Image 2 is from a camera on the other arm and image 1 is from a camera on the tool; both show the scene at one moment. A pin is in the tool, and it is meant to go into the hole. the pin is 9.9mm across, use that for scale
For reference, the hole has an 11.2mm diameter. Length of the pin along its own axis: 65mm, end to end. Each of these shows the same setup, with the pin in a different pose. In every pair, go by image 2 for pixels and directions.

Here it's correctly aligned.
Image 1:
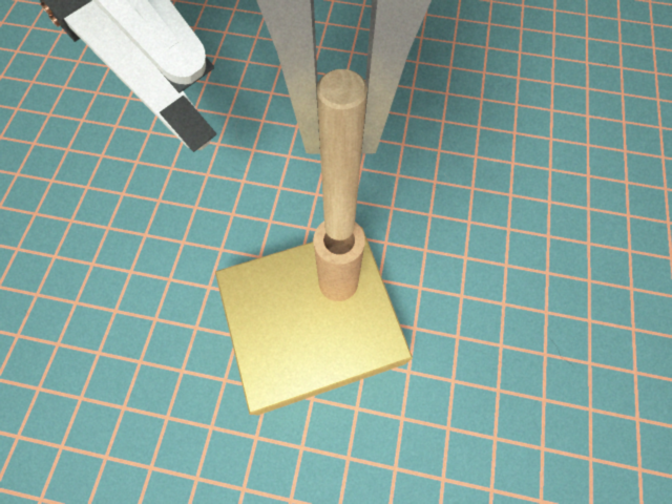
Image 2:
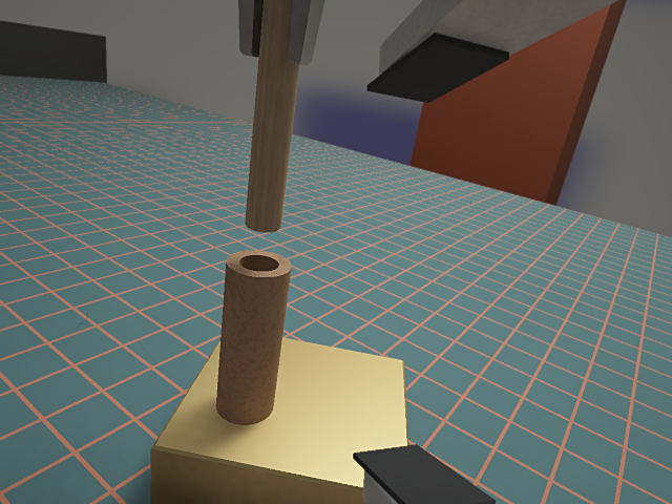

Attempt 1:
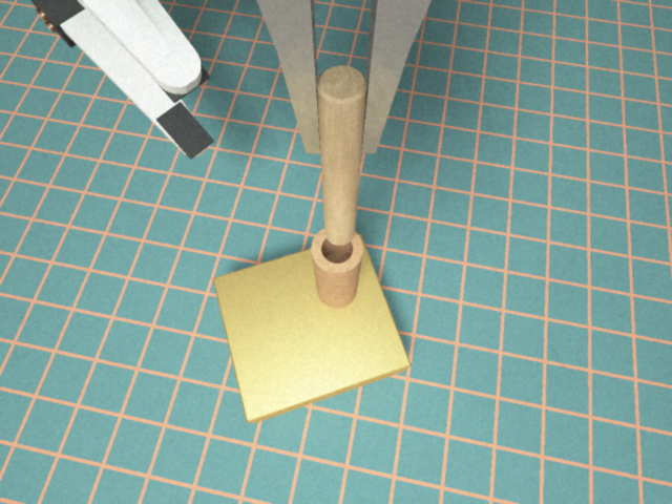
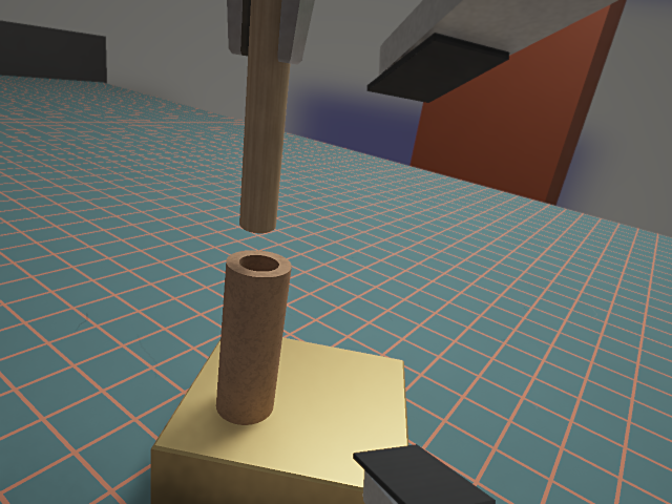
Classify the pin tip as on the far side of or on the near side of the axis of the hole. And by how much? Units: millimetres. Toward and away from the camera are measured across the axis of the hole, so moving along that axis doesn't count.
0.7 mm to the near side
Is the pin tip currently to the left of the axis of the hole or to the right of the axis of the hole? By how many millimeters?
1.4 mm left
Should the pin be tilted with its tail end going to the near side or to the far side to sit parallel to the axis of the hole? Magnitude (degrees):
2° to the far side
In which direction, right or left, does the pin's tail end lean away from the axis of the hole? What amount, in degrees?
1° left
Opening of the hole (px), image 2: (259, 263)
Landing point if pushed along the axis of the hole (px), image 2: (254, 263)
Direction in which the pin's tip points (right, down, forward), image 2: [-0.13, 0.90, 0.41]

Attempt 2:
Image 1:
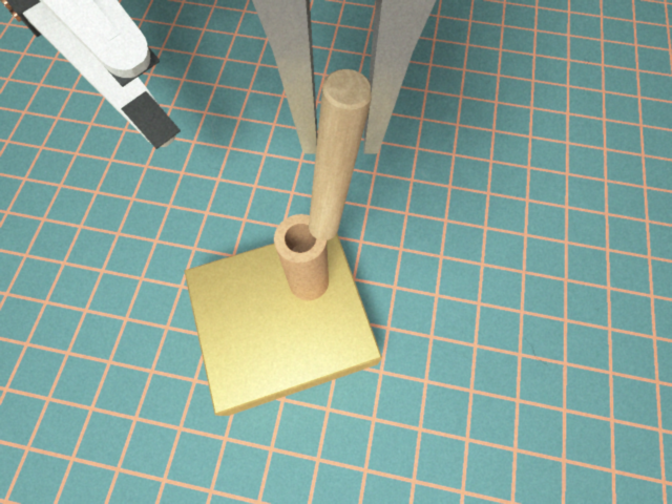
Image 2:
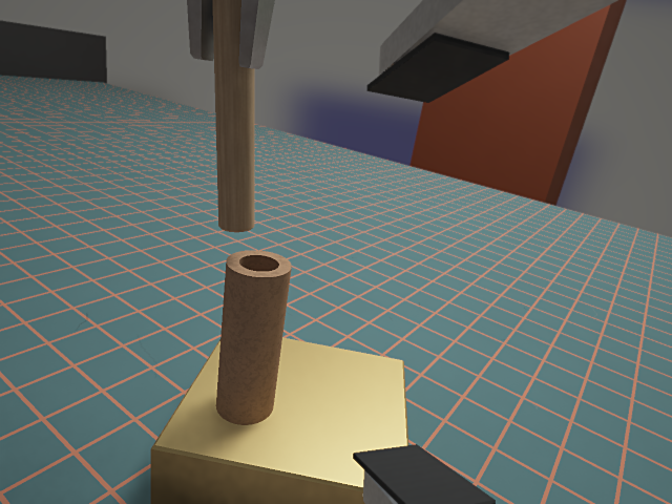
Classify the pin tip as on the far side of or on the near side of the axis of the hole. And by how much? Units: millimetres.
4.2 mm to the far side
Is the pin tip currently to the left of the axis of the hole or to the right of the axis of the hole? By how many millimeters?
7.1 mm left
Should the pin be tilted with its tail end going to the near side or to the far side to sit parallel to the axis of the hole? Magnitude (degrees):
3° to the near side
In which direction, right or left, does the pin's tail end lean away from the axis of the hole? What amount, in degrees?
5° left
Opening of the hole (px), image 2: (259, 263)
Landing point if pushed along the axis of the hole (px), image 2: (234, 254)
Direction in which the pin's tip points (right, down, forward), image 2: [-0.06, 0.94, 0.34]

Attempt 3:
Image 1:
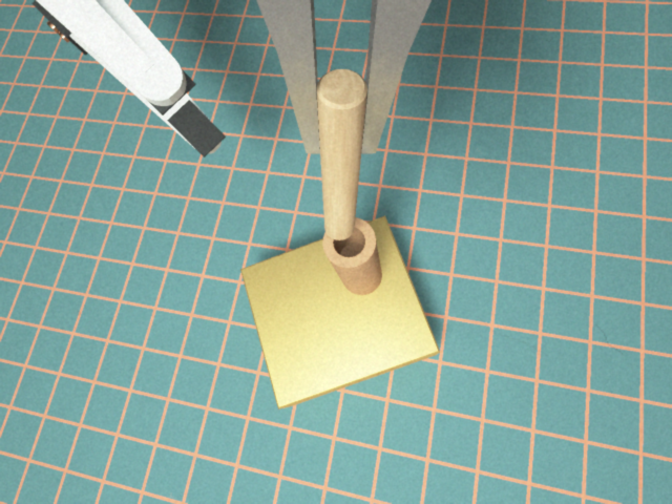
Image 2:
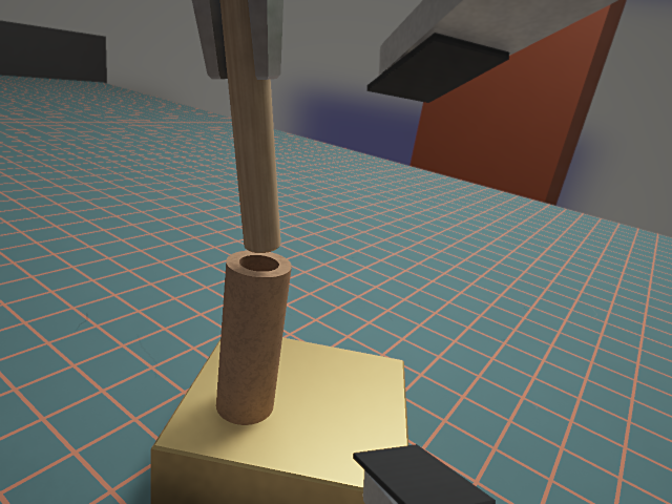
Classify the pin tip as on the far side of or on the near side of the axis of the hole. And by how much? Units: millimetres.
3.9 mm to the near side
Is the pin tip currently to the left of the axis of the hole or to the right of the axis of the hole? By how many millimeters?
0.5 mm right
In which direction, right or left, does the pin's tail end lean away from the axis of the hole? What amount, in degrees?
10° left
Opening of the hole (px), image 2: (259, 263)
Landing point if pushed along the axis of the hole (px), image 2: (260, 268)
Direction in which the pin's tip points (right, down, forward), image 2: [0.01, 0.92, 0.39]
